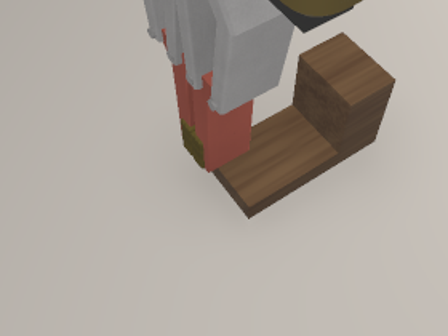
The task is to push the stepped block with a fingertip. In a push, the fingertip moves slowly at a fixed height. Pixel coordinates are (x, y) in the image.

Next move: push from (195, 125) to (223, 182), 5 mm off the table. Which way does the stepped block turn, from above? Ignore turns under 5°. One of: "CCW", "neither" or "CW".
CCW
